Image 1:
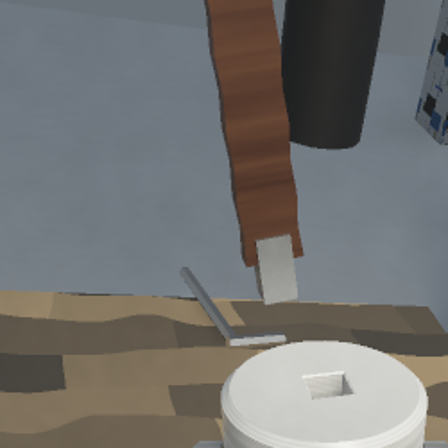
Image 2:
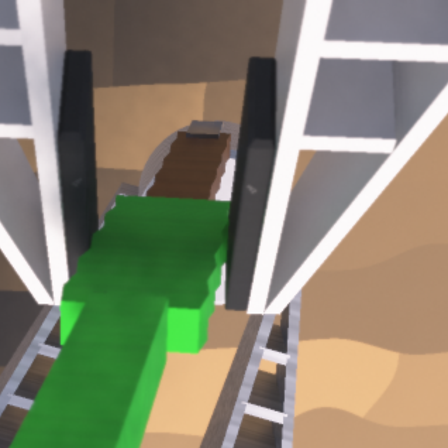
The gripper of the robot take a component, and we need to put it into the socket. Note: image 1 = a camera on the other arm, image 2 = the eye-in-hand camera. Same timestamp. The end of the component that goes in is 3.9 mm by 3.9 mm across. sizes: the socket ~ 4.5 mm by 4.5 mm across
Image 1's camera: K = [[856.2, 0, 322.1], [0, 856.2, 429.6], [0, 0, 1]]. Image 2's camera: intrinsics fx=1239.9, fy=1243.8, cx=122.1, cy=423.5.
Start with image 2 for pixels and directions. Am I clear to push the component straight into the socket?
No. Swing the component's back end 6° right and 3° to the far side, pivoting on its tip. Move the component 0.7 mm right and 14.0 mm to the far side. Then guide it straight in.
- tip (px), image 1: x=277, y=295
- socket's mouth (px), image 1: x=328, y=384
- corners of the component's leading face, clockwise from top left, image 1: x=258, y=292, x=290, y=285, x=298, y=298, x=265, y=305
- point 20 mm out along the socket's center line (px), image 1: x=333, y=205
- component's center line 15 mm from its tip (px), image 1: x=260, y=168
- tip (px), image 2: x=207, y=136
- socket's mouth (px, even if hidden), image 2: x=219, y=228
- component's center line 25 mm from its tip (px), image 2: x=187, y=185
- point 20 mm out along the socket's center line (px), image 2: x=224, y=282
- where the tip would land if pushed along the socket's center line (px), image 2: x=206, y=127
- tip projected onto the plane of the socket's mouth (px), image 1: x=278, y=328
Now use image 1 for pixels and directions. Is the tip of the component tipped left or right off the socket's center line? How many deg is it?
7° right
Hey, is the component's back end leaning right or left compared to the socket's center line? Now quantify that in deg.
7° left
